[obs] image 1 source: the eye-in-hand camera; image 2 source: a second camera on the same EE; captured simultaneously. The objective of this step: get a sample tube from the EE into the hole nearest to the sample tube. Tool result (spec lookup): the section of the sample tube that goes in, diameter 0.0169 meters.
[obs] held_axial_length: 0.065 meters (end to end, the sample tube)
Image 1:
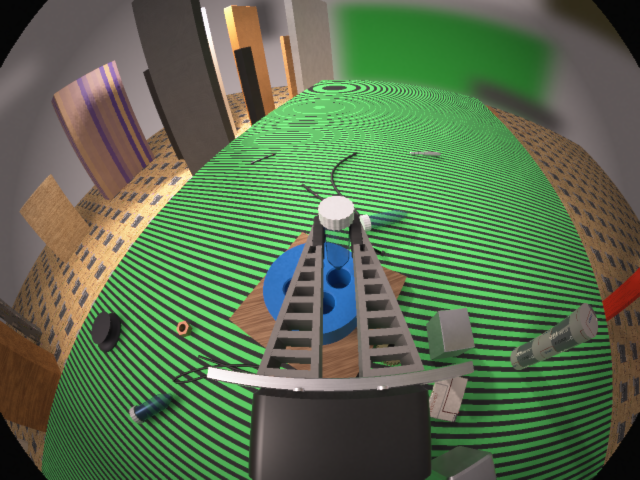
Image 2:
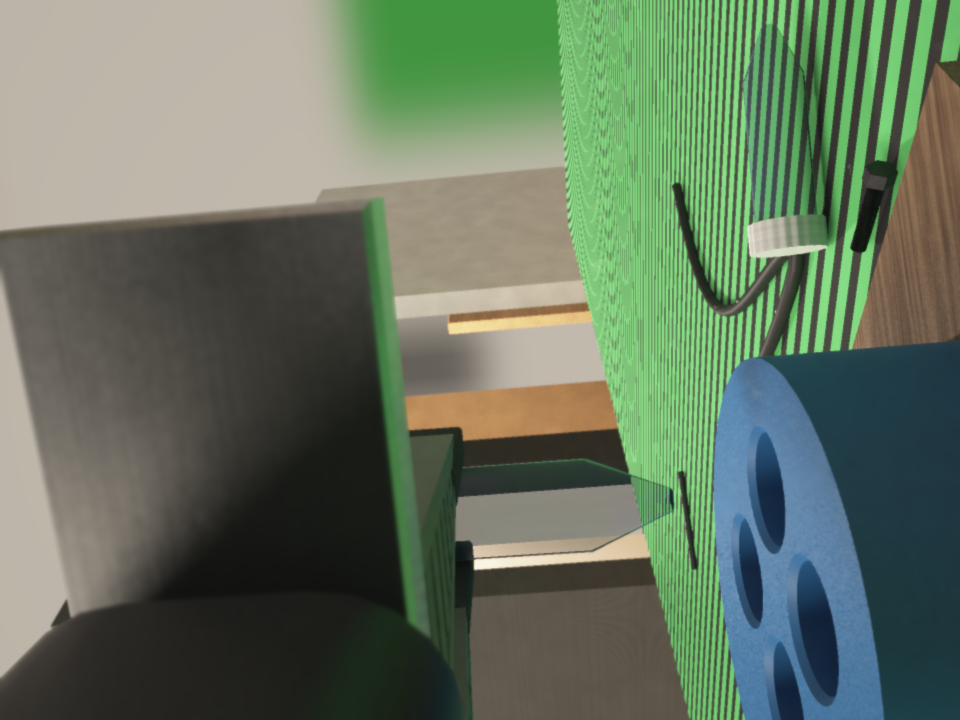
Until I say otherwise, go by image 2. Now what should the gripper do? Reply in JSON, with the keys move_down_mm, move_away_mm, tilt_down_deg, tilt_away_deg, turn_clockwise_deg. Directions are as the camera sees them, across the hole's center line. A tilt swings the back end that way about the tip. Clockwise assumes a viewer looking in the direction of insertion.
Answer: {"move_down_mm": -0.6, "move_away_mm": 1.1, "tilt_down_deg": 0, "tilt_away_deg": 1, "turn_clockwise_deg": 0}
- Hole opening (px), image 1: [339, 277]
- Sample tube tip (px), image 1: [338, 267]
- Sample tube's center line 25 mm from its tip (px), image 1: [337, 249]
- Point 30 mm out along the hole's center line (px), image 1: [338, 257]
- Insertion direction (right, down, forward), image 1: [0.09, 0.64, 0.76]
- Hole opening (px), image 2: [764, 489]
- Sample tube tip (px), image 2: [672, 499]
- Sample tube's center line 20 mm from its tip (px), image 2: [562, 506]
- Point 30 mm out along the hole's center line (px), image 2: [600, 501]
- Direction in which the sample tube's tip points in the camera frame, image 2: [1.00, -0.07, -0.05]
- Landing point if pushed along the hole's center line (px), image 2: [766, 492]
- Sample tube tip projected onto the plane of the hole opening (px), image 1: [339, 278]
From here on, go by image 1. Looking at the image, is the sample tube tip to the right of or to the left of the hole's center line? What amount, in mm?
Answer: Left, 0.2 mm
